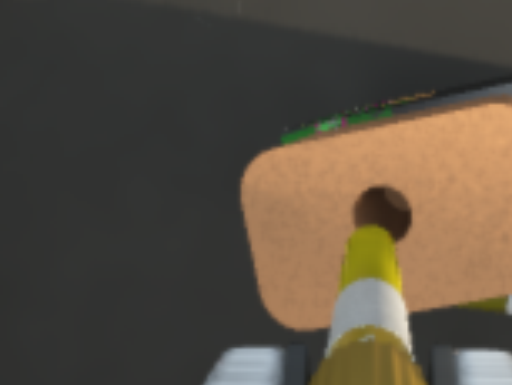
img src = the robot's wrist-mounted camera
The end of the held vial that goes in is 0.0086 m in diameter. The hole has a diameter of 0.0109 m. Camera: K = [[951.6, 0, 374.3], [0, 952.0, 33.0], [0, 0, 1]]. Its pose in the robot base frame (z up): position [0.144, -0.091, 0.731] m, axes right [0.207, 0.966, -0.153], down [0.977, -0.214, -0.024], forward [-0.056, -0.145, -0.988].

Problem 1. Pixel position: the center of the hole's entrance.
[382, 215]
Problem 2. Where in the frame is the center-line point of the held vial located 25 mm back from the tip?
[370, 281]
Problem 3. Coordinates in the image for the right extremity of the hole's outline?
[412, 216]
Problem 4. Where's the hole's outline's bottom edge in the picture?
[382, 246]
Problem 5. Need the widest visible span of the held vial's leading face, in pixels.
47
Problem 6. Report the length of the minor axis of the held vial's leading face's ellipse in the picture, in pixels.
46
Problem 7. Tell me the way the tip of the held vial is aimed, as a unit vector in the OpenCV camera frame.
[0.00, 0.05, 1.00]
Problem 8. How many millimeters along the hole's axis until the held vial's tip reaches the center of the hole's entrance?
Hard to tell from nearly end-on: about 3 to 22 mm. A side view would help.
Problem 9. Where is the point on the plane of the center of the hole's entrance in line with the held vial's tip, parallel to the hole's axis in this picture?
[382, 235]
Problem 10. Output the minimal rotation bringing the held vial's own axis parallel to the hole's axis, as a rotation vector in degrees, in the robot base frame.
[9, 0, 0]
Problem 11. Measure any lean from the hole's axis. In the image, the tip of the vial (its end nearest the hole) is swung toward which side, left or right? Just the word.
left
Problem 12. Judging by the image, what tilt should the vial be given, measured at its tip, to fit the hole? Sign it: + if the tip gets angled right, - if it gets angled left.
8.9°
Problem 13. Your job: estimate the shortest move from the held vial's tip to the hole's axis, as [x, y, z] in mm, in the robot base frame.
[-3.5, 0.7, 0.0]
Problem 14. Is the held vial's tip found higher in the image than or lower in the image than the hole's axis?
Lower
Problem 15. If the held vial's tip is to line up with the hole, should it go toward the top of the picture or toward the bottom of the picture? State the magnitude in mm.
3.6 mm up
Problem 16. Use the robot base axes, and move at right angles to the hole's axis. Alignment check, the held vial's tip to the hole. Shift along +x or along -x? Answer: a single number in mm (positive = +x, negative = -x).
-3.5
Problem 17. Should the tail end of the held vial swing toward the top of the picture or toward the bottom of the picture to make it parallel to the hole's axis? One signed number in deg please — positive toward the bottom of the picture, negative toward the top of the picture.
1.7
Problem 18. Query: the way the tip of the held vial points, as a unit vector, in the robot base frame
[0.00, -0.16, -0.99]
